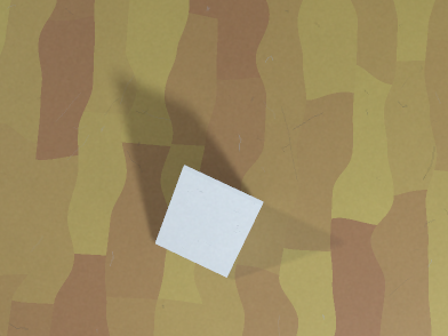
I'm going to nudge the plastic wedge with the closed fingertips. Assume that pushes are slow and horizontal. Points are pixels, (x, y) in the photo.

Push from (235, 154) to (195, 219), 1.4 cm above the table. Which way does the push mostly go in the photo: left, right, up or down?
down

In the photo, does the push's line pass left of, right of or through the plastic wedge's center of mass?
Left of it

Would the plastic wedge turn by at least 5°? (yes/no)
yes
